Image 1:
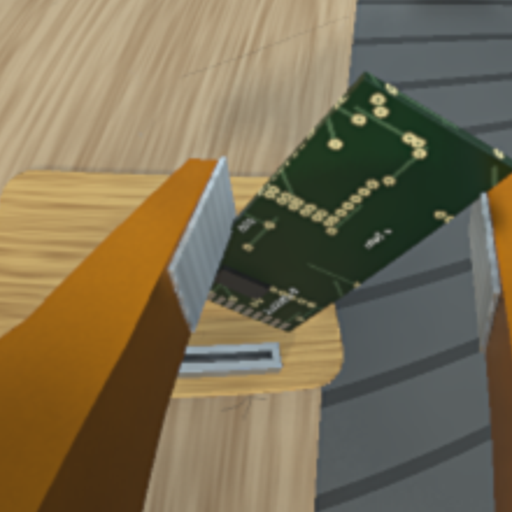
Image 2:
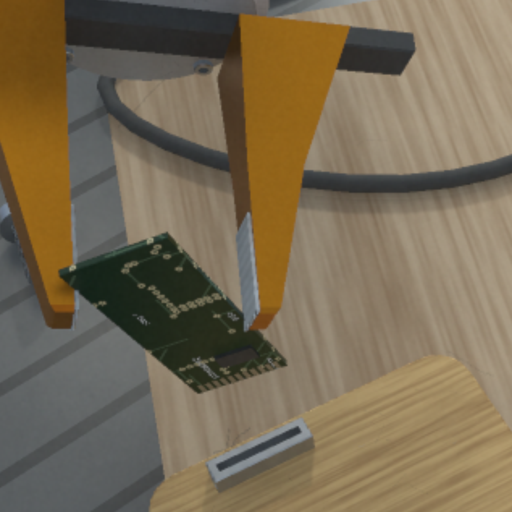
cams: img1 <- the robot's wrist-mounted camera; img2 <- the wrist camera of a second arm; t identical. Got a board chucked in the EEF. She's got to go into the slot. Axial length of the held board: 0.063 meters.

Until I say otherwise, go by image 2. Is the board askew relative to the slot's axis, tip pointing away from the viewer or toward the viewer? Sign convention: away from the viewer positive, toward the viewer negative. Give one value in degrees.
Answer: 4
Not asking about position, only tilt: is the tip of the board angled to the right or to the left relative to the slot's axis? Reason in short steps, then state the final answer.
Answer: Tip at (242, 377)
50 mm back along its center line: (144, 284)
If it were straight, that would be at (211, 249)
The difference has a component of 73.3 px to the left
At about 4.84 px/mm, that's 73.3 / 4.84 = 15.1 mm
Its upper end leans asin(15.1 / 50) = 18° that way, so its tip points to the right
=> right
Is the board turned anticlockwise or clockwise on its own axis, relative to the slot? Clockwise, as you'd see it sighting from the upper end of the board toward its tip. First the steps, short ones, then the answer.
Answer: Across its tip, its midline runs from (197, 391) to (287, 363)
Matched to the slot, that would run from (201, 404) to (282, 350)
So it's rolled about 19° clockwise
=> clockwise
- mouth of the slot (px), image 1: (224, 357)
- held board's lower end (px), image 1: (235, 308)
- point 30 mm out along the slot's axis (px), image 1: (232, 320)
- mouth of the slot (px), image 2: (259, 448)
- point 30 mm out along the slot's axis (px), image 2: (245, 391)
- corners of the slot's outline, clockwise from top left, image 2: (215, 464), (298, 425), (302, 432), (219, 471)
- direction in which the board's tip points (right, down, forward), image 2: [0.29, 0.39, 0.88]
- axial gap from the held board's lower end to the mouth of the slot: 36.7 mm
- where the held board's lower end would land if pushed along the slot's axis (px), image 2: (259, 449)
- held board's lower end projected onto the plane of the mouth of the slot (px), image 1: (224, 356)
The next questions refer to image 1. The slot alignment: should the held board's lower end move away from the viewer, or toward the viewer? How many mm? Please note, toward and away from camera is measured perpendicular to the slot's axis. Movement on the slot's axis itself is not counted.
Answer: 0.2 mm toward
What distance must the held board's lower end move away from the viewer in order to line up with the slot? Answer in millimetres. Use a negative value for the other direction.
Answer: -0.2
